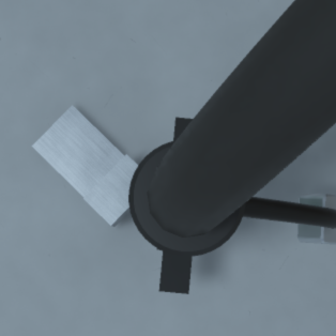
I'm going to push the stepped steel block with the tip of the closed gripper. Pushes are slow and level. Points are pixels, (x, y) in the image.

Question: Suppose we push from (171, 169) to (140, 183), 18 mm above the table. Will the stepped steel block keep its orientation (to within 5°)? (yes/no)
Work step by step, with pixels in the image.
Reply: In the image, it goes mostly left.
The center of mass is at (107, 179).
The push's line passes below the center of mass.
Pushing left, below the center of mass, turns it clockwise.
Answer: no
